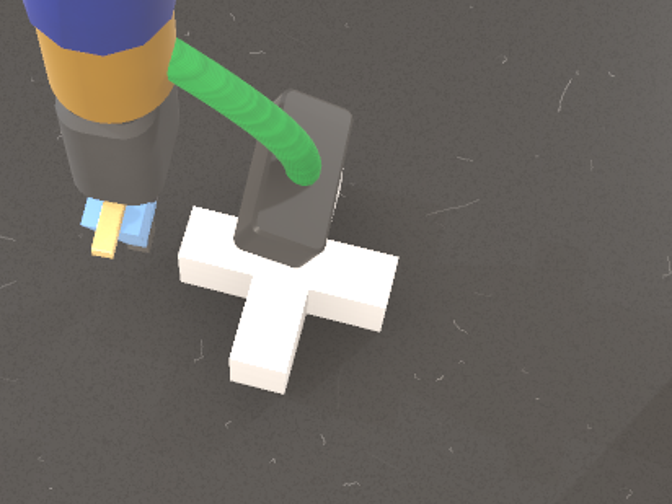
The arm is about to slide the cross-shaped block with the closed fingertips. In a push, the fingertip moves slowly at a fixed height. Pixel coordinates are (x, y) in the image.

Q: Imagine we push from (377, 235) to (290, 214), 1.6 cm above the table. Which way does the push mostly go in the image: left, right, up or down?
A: left

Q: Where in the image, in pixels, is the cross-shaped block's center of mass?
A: (287, 269)

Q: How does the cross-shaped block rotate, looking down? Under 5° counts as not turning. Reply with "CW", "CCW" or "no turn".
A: CCW
